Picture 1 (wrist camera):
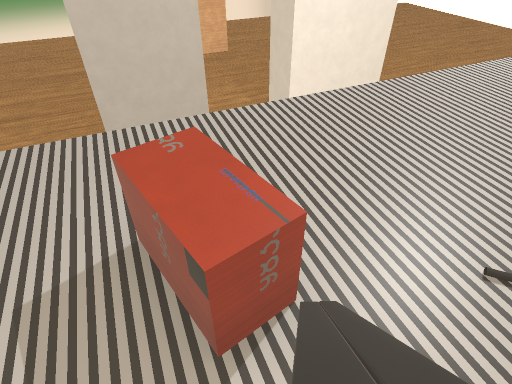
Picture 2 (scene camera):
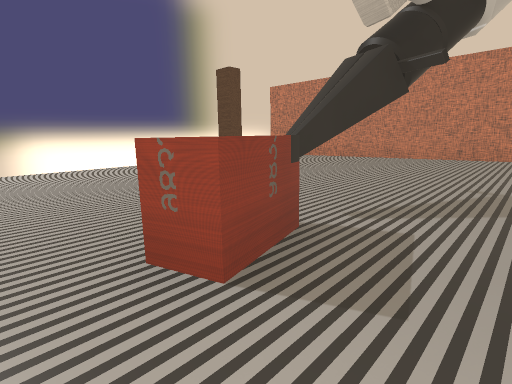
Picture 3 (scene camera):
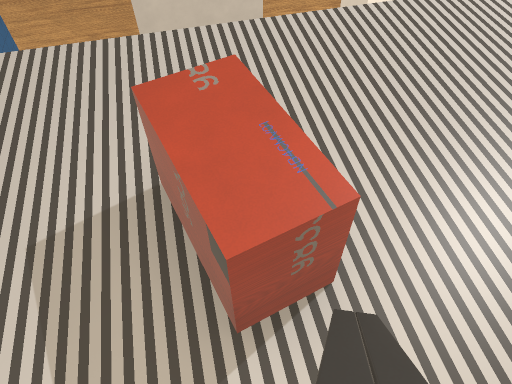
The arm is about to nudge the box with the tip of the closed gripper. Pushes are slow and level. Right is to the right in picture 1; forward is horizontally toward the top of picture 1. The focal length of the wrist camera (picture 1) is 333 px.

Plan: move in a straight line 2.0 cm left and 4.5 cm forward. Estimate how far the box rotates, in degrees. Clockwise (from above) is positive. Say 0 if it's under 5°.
-8

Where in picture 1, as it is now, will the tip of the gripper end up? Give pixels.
[260, 230]

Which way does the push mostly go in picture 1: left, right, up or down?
up

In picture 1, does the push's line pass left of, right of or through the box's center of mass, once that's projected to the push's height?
Right of it

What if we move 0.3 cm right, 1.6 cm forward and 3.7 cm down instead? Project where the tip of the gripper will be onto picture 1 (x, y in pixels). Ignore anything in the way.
[310, 329]

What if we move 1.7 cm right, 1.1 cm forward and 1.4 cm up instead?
[364, 272]
